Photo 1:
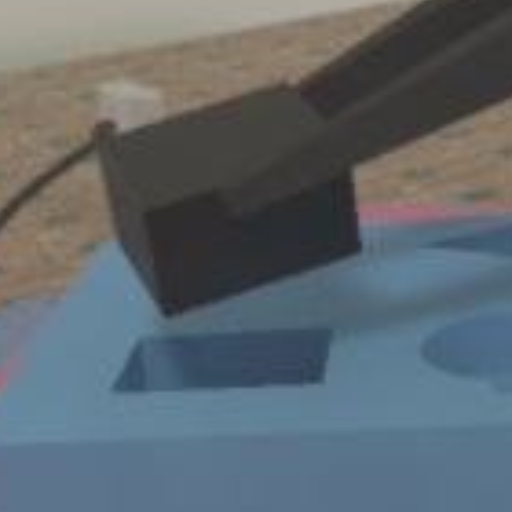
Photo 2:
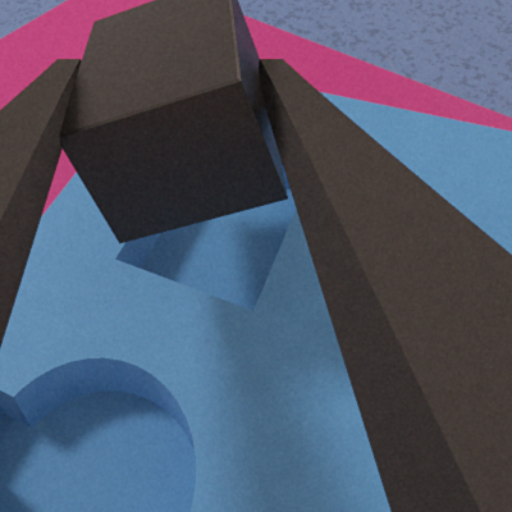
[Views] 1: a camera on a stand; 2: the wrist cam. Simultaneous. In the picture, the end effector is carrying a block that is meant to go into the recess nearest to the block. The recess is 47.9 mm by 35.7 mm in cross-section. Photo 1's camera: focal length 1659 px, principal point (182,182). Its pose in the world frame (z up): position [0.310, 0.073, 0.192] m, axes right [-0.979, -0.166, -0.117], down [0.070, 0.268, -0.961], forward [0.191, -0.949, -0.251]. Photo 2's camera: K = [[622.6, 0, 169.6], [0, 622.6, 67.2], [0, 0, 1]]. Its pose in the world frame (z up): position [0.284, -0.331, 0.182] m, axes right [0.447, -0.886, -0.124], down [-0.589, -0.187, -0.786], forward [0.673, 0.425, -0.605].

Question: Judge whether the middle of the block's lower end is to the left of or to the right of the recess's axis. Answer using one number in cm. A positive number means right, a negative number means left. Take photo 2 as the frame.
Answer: -0.30
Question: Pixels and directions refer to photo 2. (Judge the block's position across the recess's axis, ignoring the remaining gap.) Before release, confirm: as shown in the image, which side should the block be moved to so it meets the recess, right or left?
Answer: Right
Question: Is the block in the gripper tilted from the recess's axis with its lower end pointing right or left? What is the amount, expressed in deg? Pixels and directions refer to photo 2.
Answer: 14 deg right
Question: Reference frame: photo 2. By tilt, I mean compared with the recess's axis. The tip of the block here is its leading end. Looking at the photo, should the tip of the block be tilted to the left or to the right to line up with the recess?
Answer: To the left.
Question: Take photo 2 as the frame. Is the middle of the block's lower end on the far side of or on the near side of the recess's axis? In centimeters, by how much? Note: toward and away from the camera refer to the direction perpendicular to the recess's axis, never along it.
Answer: 0.48 cm to the near side
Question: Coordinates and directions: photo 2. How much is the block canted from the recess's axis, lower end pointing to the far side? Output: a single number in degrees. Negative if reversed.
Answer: -8
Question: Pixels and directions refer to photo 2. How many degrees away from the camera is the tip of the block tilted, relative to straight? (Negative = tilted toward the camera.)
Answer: -8°
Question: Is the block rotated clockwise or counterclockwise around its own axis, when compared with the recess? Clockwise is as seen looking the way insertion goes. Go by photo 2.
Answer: counterclockwise
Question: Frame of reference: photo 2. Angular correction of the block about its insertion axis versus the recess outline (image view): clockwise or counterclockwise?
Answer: clockwise
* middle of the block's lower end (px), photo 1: (237,249)
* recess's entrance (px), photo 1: (225,359)
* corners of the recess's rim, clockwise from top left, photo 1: (139,337), (334,326), (321,384), (109,394)
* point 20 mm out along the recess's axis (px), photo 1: (215,277)
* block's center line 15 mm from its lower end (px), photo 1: (227,193)
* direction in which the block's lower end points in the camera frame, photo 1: [0.16, 0.85, 0.51]
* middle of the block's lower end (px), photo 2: (201,148)
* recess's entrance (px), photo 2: (221,207)
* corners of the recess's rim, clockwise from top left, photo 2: (197,130), (316,160), (253,310), (115,259)
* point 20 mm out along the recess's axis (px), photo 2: (214,152)
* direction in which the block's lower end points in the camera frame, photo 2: [0.37, 0.81, 0.46]
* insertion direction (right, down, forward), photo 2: [0.12, 0.79, 0.61]
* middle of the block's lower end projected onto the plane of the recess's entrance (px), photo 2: (211,223)
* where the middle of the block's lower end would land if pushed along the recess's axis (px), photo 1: (249,358)
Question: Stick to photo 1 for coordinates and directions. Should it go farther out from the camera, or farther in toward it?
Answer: Farther out from the camera, 1.3 mm.
